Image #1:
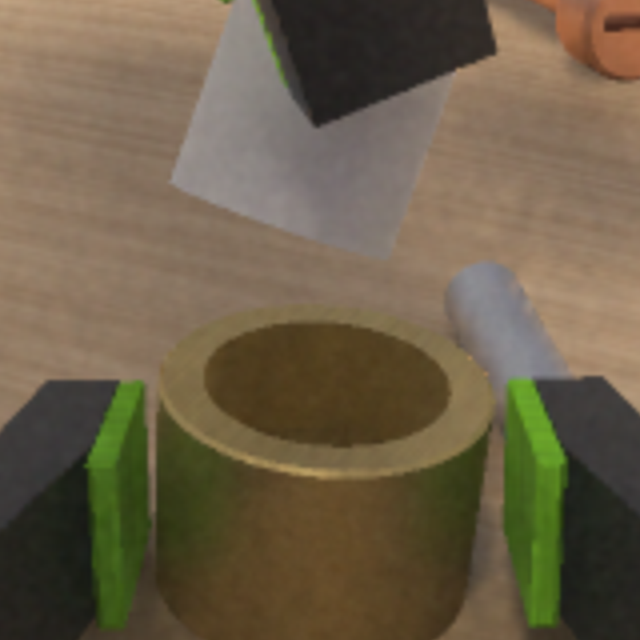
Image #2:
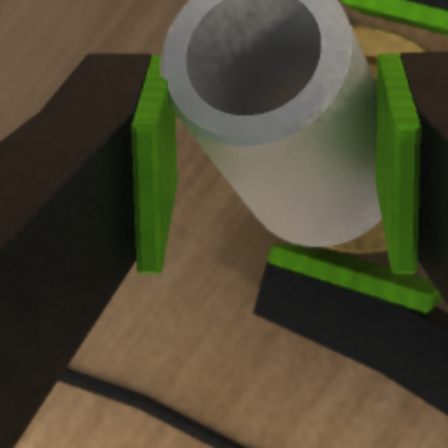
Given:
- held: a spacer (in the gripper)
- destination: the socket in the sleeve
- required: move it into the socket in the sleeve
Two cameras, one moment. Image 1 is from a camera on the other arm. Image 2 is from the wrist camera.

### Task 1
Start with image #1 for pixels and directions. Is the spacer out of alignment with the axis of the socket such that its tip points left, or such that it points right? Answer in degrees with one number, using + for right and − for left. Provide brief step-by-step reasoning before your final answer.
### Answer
Tip at x=279, y=219
10 mm back along its center line: x=321, y=102
If it were straight, that would be at x=287, y=102
The difference has a component of 33.6 px right
At about 12.67 px/mm, that's 33.6 / 12.67 = 2.7 mm
Its back end leans asin(2.7 / 10) = 16° that way, so its tip points left
Final answer: -16
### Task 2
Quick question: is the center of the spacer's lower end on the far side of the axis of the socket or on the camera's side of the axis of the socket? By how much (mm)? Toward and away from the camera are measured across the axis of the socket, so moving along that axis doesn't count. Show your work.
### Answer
Tip at x=279, y=219, socket at x=327, y=380
Gap along the axis ≈ 12.4 mm
Pushed straight in, it lands at x=271, y=354
Its miss has a component of 21.7 px away from the camera
Scale that way ≈ 5.92 px/mm
Offset = 21.7 / 5.92 = 3.7 mm
Final answer: Far side, 3.7 mm
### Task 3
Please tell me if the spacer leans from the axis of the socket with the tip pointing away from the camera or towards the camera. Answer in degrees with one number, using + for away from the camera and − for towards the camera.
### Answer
-20
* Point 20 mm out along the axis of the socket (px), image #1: x=346, y=153
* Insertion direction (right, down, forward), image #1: [-0.06, 0.87, 0.49]
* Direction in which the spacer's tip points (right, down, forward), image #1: [-0.33, 0.93, 0.15]
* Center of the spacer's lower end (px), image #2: x=322, y=167
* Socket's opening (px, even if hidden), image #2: x=359, y=138
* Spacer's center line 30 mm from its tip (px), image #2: x=253, y=52
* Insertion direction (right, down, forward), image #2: [0.02, 0.10, 0.99]
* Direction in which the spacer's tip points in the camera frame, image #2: [0.26, 0.44, 0.86]
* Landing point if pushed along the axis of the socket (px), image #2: x=319, y=167
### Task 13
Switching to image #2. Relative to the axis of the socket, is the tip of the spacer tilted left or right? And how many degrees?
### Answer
Right, 14°
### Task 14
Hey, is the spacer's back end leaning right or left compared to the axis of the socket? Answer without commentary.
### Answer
Left
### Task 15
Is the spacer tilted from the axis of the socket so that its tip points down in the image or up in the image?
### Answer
Down
